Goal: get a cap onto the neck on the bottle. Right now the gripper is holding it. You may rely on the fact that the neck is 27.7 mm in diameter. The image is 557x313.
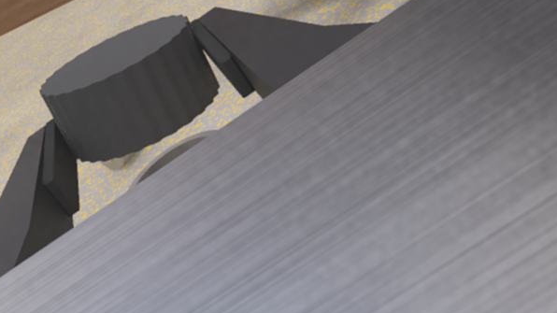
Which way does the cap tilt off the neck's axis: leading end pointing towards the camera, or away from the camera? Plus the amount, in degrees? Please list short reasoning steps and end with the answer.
Leading end at (145, 117)
10 mm back along its center line: (123, 74)
If it were straight, that would be at (116, 78)
The difference has a component of 0.2 px away from the camera
At about 1.33 px/mm, that's 0.2 / 1.33 = 0.2 mm
Its back end leans asin(0.2 / 10) = 1° that way, so its leading end points towards the camera
=> Towards, 1 deg

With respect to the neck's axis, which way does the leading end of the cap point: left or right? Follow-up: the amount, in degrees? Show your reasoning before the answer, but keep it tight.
Leading end at (145, 117)
10 mm back along its center line: (123, 74)
If it were straight, that would be at (116, 78)
The difference has a component of 8.0 px right
At about 5.11 px/mm, that's 8.0 / 5.11 = 1.6 mm
Its back end leans asin(1.6 / 10) = 9° that way, so its leading end points left
=> Left, 9 deg

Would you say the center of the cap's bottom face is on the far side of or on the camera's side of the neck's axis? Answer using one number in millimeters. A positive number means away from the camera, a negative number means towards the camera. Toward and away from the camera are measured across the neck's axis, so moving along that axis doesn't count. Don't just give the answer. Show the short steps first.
Leading end at (145, 117), neck at (176, 172)
Gap along the axis ≈ 14.0 mm
Pushed straight on, it lands at (183, 169)
Its miss has a component of 2.7 px towards the camera
Scale that way ≈ 2.01 px/mm
Offset = 2.7 / 2.01 = 1.3 mm
=> -1.3

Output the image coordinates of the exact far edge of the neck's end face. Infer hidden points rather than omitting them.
(162, 152)

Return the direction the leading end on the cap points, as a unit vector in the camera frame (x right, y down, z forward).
[0.44, 0.86, 0.24]
